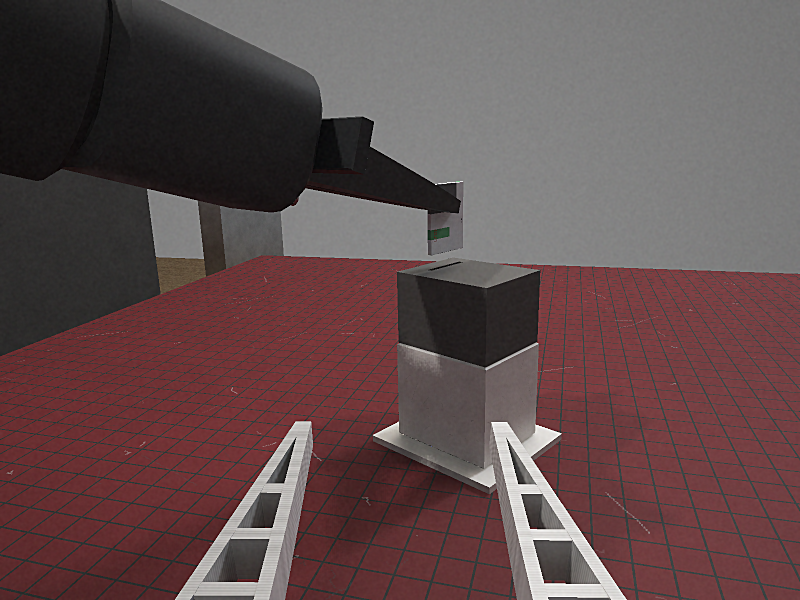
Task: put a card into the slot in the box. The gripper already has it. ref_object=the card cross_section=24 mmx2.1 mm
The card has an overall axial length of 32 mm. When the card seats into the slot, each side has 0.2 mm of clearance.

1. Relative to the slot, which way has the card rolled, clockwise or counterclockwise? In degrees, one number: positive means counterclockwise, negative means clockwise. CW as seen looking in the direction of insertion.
0

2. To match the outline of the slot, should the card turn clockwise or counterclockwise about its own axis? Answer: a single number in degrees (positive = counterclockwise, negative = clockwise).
0

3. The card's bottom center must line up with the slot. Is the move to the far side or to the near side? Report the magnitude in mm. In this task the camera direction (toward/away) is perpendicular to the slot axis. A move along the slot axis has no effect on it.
Hard to tell from this view: somewhere between 4.0 mm to the near side and 6.0 mm to the far side. A closer look or another angle would help.
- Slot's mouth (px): (445, 266)
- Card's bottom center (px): (445, 251)
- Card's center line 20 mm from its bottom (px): (445, 209)
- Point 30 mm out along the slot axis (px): (445, 202)
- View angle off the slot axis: 78°
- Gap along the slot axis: 7.0 mm
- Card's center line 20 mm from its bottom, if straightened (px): (445, 209)
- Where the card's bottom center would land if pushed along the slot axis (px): (445, 265)
